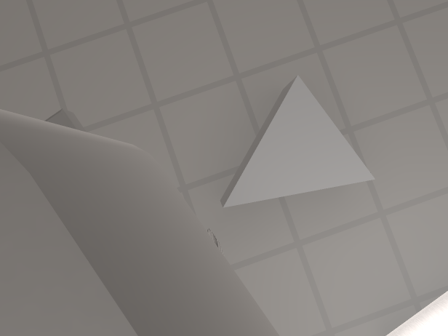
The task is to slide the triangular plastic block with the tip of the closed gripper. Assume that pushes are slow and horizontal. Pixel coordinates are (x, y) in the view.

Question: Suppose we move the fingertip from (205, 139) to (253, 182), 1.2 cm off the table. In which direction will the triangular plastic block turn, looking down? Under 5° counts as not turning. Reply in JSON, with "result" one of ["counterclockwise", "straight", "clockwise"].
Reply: {"result": "counterclockwise"}
